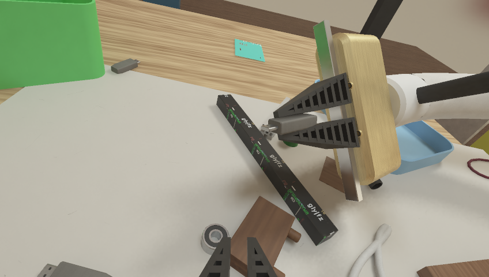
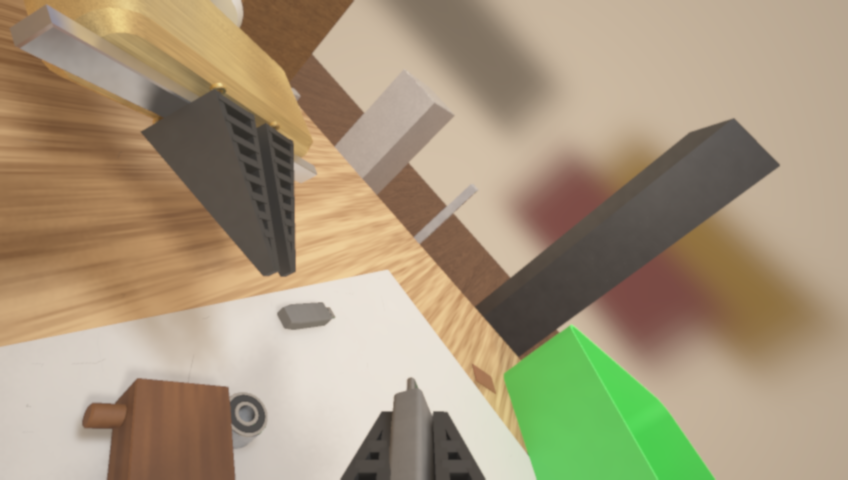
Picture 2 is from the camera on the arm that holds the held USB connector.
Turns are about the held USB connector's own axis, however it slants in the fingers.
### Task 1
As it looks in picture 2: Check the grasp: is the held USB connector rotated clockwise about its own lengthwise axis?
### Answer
no
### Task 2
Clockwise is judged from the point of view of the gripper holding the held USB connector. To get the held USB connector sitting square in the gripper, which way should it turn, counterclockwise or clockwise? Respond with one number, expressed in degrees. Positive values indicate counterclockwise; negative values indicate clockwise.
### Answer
-18
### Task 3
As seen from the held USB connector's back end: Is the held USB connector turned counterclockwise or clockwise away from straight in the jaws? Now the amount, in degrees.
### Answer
counterclockwise, 18°
